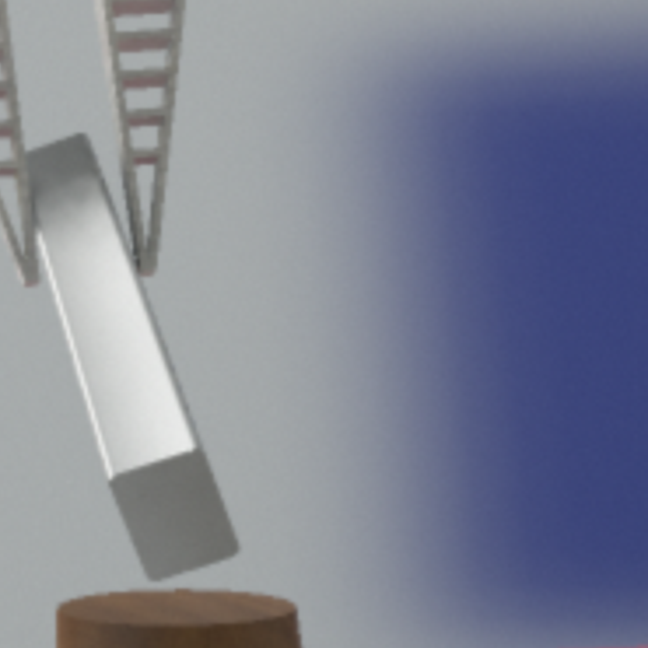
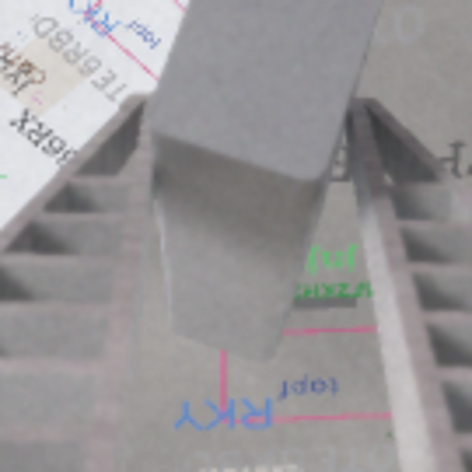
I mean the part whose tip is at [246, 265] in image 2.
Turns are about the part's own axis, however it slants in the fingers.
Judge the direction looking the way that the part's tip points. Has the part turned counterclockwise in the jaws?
no

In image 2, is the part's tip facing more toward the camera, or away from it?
away
